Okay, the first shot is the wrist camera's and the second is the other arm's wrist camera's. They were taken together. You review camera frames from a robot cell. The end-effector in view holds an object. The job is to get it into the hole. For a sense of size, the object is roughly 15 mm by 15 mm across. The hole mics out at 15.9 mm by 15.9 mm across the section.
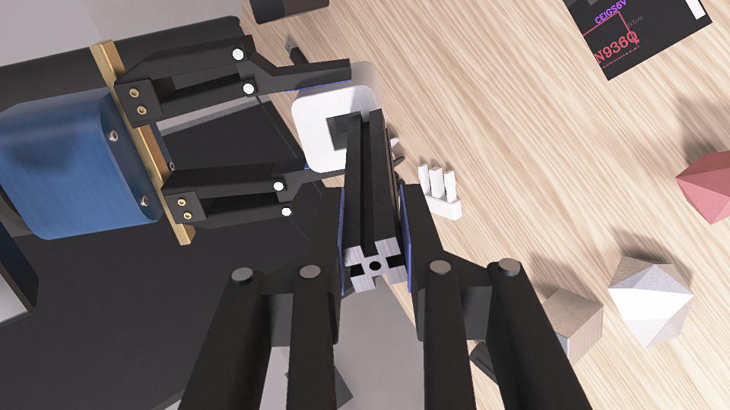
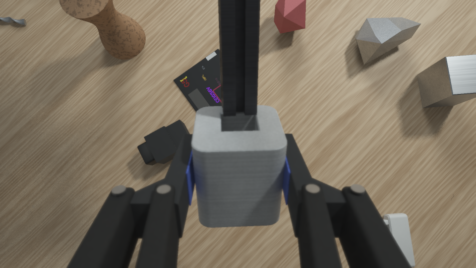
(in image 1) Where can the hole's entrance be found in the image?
[347, 131]
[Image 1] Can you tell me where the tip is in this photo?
[369, 128]
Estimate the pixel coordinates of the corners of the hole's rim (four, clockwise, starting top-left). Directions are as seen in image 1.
[325, 118], [360, 111], [368, 144], [334, 150]
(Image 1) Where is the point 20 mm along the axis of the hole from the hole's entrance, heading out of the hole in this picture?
[344, 149]
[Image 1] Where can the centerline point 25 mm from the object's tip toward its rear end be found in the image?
[370, 151]
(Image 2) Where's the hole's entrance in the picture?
[238, 121]
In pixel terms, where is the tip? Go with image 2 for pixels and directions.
[238, 108]
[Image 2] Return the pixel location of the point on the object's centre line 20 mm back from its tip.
[238, 66]
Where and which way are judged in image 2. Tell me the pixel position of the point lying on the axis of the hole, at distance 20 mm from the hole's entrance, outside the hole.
[239, 77]
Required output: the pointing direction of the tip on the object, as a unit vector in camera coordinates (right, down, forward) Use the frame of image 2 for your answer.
[0.00, 0.87, 0.49]
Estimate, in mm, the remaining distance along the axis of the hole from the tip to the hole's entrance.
1 mm
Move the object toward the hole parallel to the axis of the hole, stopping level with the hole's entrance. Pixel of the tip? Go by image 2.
[238, 110]
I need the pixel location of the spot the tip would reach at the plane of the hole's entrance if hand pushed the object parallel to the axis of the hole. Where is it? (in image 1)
[369, 127]
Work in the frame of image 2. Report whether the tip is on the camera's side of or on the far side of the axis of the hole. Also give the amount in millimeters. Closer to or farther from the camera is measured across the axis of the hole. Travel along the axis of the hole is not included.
10 mm to the far side
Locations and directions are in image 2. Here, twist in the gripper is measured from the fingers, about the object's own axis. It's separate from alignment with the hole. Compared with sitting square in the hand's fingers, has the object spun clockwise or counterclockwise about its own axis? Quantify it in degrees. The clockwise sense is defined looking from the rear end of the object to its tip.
14° counterclockwise
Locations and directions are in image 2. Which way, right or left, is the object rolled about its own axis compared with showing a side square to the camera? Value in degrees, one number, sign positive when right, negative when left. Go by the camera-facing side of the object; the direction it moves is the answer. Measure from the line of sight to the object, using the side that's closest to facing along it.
+6
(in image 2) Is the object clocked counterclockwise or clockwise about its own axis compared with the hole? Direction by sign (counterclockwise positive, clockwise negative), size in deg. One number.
+4
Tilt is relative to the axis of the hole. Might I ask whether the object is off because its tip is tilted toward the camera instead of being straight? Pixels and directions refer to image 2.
Yes
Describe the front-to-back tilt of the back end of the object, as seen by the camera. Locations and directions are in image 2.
Leaning away from the camera
